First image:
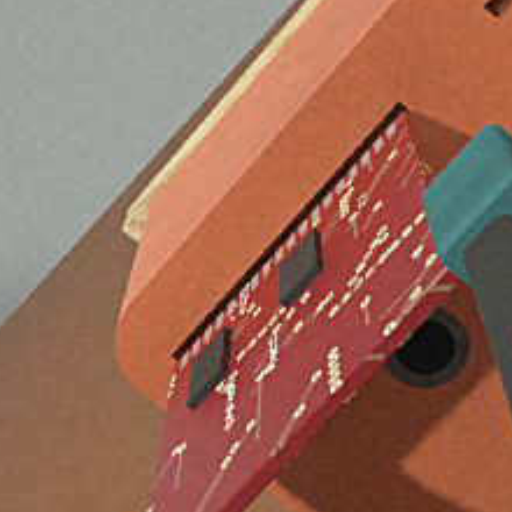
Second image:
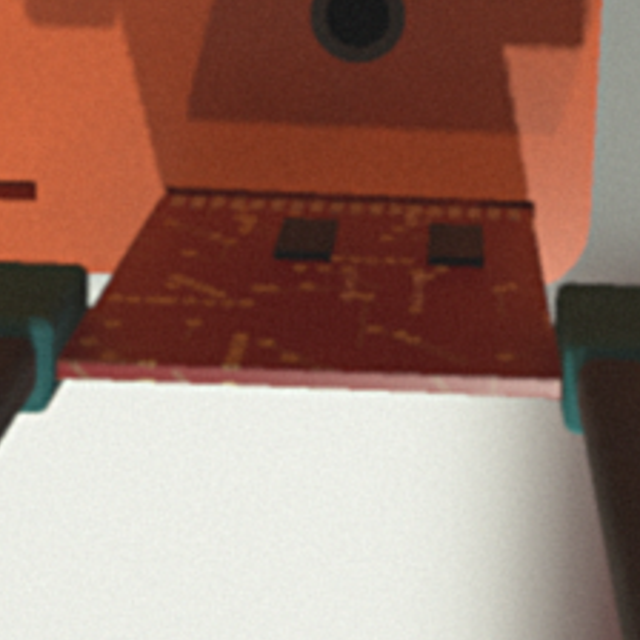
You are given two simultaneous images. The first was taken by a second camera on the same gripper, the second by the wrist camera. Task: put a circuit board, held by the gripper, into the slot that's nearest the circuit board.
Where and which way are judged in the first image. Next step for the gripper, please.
It's lined up and straight, so push it straight in.

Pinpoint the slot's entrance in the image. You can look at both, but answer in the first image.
[289, 238]

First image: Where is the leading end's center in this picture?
[291, 246]

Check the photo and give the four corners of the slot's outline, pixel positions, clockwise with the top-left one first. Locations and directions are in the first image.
[398, 100], [414, 114], [186, 367], [170, 355]

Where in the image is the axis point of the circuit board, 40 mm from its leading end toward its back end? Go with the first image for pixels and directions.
[291, 403]

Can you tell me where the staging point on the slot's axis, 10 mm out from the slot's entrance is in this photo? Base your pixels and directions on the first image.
[289, 269]

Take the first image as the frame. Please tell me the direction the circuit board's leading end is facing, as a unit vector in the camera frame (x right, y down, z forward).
[0.06, -0.28, 0.96]

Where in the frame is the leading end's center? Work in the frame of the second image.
[347, 209]

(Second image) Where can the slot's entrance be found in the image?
[350, 204]

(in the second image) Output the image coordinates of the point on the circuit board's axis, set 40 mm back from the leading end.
[318, 343]

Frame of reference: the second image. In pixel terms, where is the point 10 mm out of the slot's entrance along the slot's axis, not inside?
[344, 230]

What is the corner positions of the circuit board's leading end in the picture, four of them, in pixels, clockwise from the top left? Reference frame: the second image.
[161, 194], [531, 209], [531, 224], [161, 210]

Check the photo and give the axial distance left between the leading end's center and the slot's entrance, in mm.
2.7 mm

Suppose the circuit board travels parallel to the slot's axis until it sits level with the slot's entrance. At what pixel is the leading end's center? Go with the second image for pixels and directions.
[348, 203]

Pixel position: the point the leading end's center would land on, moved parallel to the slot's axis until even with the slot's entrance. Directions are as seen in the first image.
[290, 237]
